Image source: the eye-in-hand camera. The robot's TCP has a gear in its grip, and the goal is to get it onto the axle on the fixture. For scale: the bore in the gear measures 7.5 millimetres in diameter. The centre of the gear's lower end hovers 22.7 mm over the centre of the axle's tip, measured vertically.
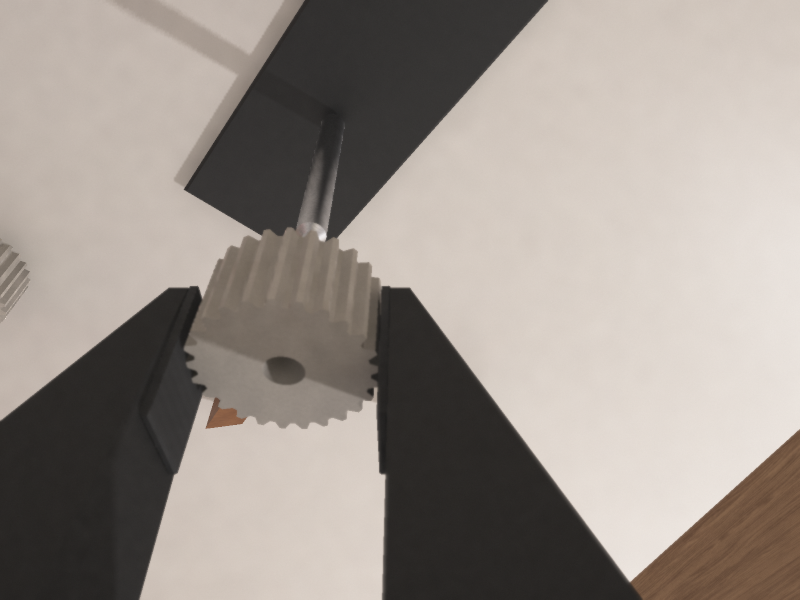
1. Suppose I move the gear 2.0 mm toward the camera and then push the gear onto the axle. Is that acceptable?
No. That move goes the wrong way. Shift the gear 2.0 mm away from the camera. Then slide it straight on.

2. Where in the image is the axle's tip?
[309, 239]

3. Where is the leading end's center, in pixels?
[298, 298]

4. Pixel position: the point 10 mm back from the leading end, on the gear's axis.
[291, 334]

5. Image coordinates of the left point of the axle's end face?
[301, 237]

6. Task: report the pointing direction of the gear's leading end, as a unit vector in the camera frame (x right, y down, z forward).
[0.01, -0.67, 0.74]

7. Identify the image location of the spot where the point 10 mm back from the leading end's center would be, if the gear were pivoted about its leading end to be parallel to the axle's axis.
[291, 333]

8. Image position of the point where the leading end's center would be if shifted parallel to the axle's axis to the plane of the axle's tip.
[312, 232]
